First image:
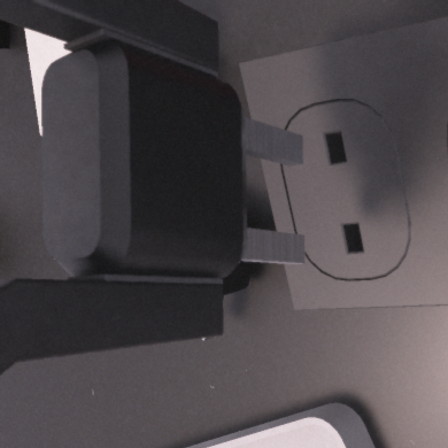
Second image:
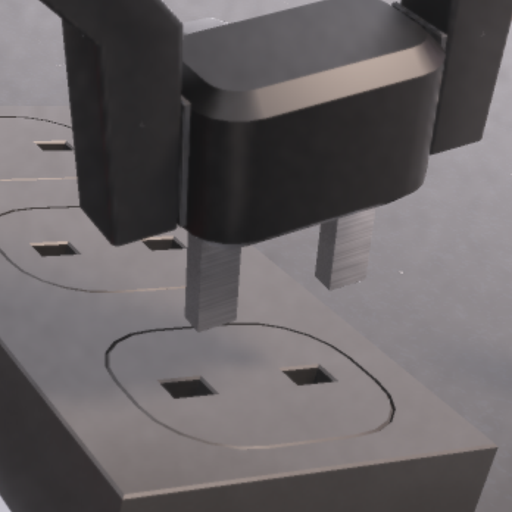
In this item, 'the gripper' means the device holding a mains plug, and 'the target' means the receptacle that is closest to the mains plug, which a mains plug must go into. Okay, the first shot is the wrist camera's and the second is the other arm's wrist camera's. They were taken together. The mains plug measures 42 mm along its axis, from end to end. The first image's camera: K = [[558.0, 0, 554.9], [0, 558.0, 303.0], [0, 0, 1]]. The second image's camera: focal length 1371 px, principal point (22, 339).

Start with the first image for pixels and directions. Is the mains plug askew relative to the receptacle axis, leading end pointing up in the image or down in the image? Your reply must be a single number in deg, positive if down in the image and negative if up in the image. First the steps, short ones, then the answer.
Leading end at (299, 200)
30 mm back along its center line: (154, 173)
If it were straight, that would be at (173, 214)
The difference has a component of 44.7 px up in the image
At about 6.01 px/mm, that's 44.7 / 6.01 = 7.4 mm
Its tail end leans asin(7.4 / 30) = 14° that way, so its leading end points down in the image
Final answer: 14
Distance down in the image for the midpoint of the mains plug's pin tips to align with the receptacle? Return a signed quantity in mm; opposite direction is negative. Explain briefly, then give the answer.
Leading end at (299, 200), receptacle at (343, 194)
Gap along the axis ≈ 14.2 mm
Pushed straight in, it lands at (341, 195)
Its miss has a component of 1.6 px down in the image
Scale that way ≈ 4.18 px/mm
Offset = 1.6 / 4.18 = 0.4 mm
Final answer: -0.4
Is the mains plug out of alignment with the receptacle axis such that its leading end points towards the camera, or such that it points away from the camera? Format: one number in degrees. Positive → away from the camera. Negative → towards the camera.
-6
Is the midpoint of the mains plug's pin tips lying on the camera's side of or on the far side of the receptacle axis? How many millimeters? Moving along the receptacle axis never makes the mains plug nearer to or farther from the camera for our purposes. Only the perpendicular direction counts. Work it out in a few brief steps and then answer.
The first image: leading end at (299, 200), receptacle at (343, 194)
The second image: leading end at (275, 300), receptacle at (249, 380)
Let g be the gap along the axis, d the offset away from the first image's camera, and s the offset downward in the first image
s ≈ 0.4 mm
In the first image it looks 9.6 mm out along the axis: 0.62 g + 0.78 d = 9.6
In the second image it looks 12.4 mm out along the axis: 0.89 g - 0.36 d + 0.29 s = 12.4
Solving: g = 14.2 mm, d = 1.0 mm
Final answer: Far side, 1.0 mm
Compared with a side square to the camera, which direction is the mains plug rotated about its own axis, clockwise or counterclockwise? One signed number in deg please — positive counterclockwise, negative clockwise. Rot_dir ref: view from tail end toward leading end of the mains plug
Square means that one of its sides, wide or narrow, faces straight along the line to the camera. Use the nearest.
13
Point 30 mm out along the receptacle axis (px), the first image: (243, 204)
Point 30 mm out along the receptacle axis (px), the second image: (295, 200)
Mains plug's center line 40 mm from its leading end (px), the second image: (298, 56)
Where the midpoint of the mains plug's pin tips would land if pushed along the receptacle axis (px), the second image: (254, 383)
